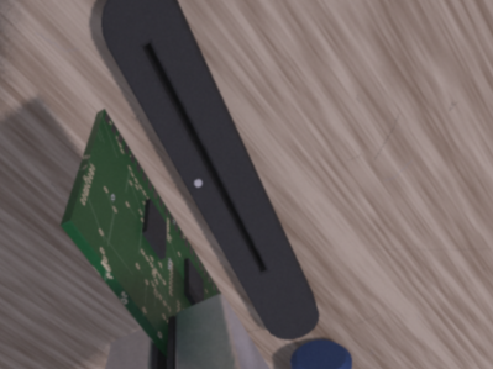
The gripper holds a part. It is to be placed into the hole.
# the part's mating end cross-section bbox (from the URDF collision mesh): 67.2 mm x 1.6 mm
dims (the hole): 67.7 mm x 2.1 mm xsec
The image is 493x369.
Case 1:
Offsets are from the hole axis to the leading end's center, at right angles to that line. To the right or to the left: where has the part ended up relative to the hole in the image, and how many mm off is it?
To the left, 5.8 mm
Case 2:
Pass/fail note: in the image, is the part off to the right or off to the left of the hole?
Off to the left
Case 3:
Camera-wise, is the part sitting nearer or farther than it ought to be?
farther
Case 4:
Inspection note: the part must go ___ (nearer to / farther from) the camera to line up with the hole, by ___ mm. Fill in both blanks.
Nearer to, 1.0 mm
